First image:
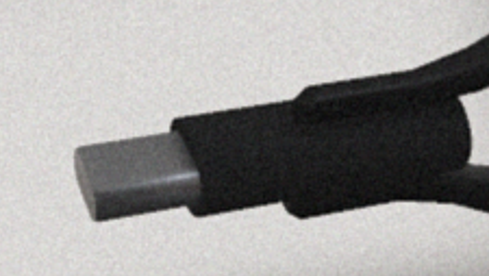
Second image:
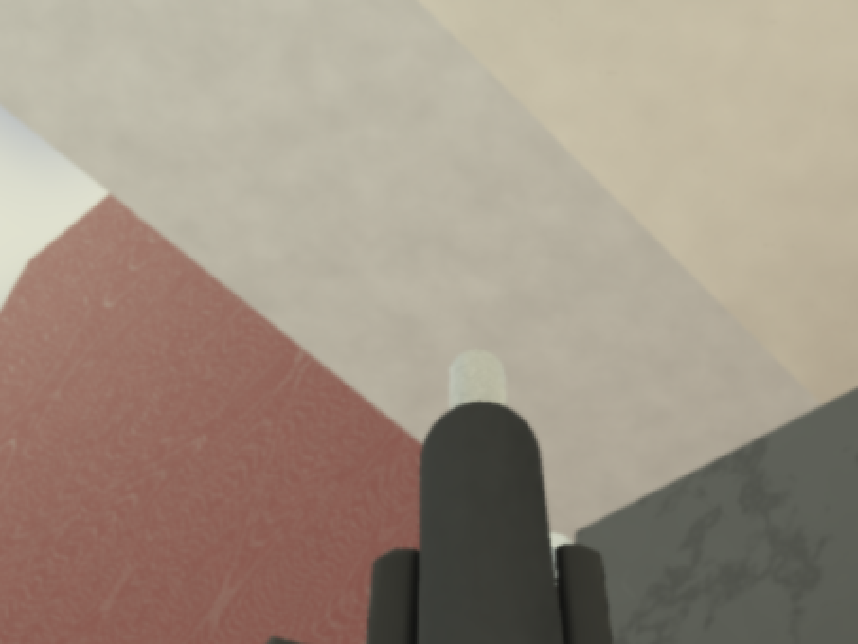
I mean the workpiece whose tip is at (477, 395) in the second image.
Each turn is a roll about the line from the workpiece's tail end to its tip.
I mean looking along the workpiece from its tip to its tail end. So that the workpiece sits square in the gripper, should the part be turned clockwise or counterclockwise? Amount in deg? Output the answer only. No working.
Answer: 0°
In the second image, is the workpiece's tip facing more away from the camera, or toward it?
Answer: away
